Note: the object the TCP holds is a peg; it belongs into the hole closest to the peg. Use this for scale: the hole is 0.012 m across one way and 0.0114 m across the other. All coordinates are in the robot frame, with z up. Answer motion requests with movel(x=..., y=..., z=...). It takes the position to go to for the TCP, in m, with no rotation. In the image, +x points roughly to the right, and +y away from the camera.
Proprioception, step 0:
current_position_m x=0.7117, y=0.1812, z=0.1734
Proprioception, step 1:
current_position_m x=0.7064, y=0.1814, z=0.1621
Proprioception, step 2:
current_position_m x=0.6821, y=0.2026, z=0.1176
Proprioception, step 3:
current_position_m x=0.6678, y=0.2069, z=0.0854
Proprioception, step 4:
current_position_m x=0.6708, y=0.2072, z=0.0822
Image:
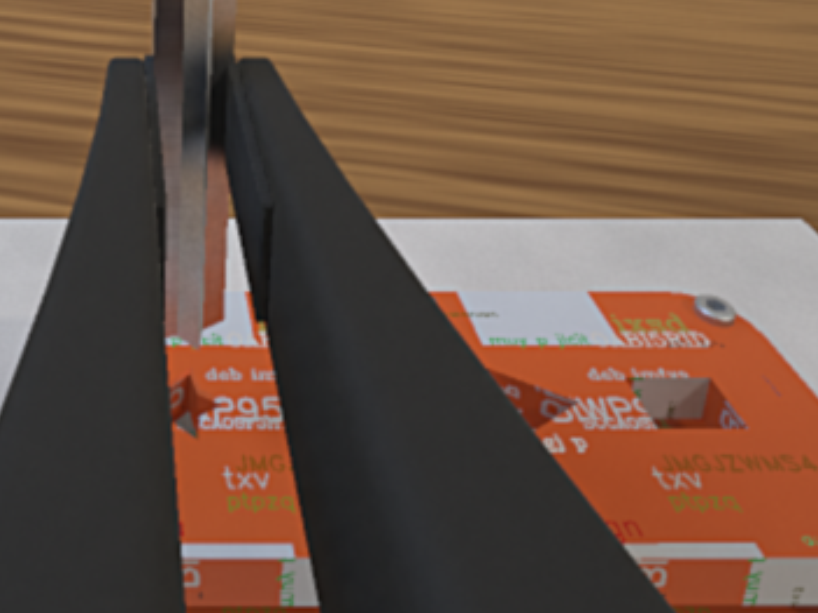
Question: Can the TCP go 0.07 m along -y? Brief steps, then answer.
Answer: Now at x=0.6708, y=0.2072, z=0.0822
Move by x=0.0000, y=-0.0700, z=0.0000
x: 0.6708 + 0.0000 = 0.6708
y: 0.2072 - 0.0700 = 0.1372
z: 0.0822 + 0.0000 = 0.0822
Final answer: movel(x=0.6708, y=0.1372, z=0.0822)
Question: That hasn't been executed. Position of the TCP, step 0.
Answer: x=0.7117, y=0.1812, z=0.1734
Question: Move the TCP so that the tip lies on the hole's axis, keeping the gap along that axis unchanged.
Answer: movel(x=0.6709, y=0.2084, z=0.0822)
